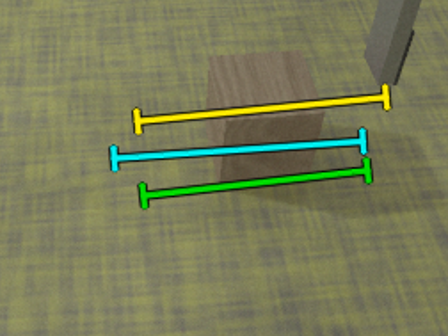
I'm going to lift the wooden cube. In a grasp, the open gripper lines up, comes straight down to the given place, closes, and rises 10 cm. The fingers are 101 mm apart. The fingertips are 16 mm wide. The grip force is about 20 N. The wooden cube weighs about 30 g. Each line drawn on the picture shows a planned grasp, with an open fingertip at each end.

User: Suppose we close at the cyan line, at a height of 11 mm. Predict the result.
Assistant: It's held firmly, and lifts cleanly.
